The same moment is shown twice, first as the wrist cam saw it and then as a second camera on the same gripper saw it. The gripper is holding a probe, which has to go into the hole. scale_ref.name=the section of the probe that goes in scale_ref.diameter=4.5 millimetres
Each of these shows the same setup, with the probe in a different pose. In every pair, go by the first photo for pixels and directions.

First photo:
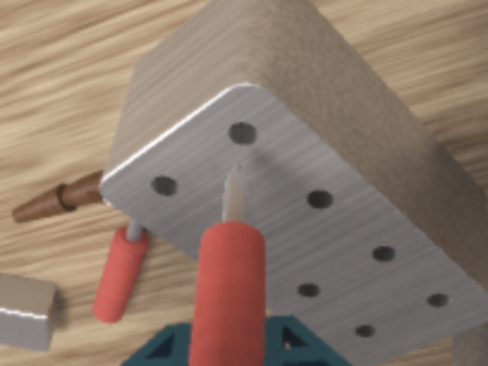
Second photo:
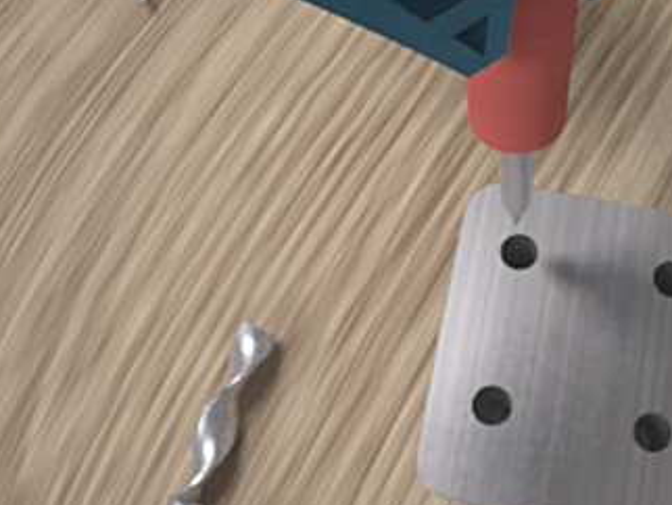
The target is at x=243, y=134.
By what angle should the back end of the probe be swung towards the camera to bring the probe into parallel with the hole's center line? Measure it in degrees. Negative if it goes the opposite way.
-8

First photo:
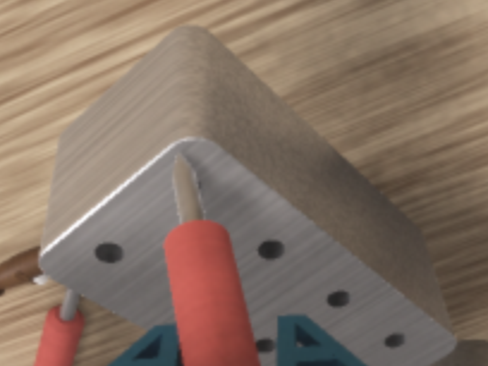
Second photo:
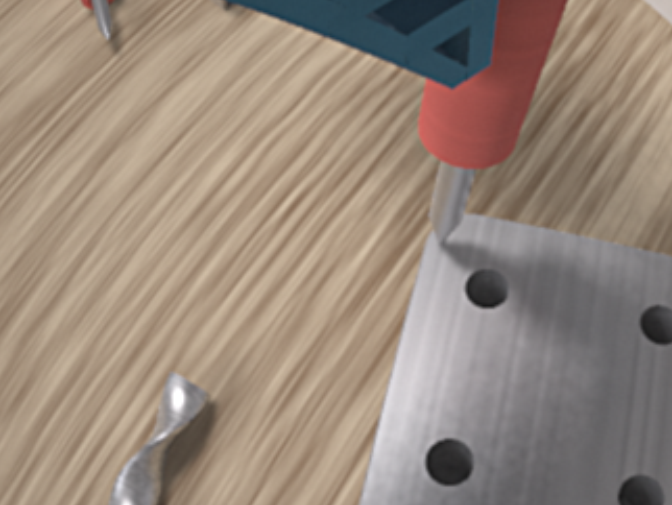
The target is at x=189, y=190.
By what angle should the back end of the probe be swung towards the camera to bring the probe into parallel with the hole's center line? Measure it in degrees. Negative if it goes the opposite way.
2

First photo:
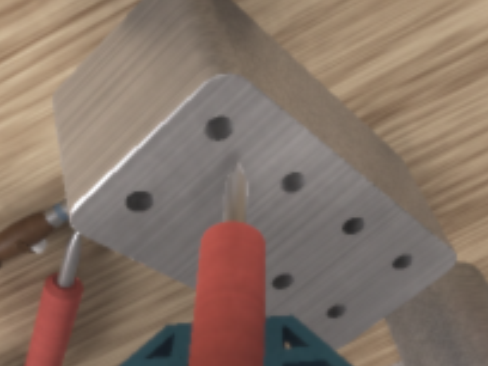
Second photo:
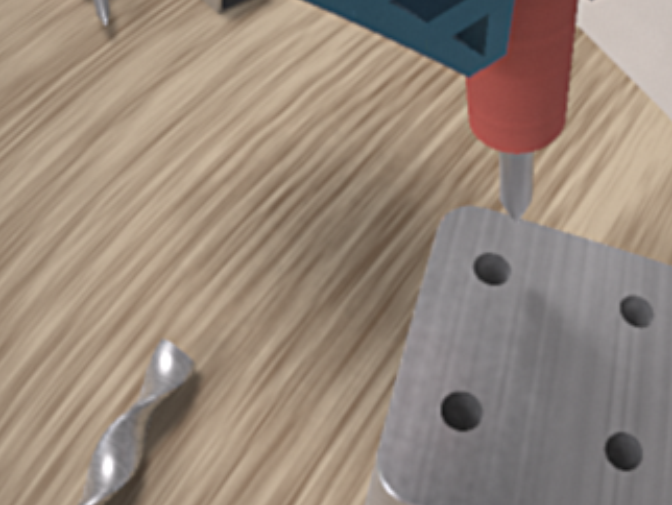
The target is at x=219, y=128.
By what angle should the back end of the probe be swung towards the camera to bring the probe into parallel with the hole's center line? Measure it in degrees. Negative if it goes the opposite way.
-8

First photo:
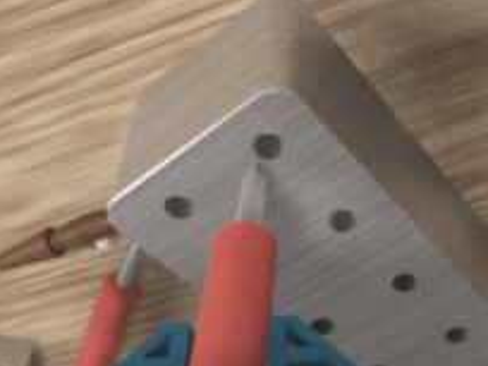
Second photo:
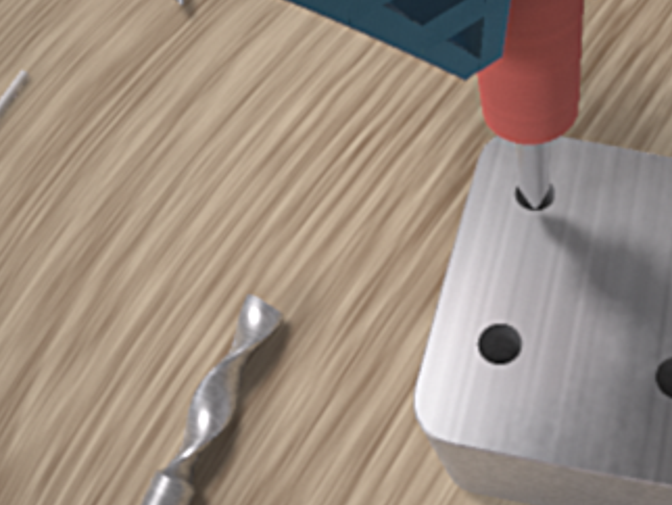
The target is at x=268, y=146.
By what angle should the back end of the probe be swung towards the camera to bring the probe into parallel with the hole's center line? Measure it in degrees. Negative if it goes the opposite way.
0
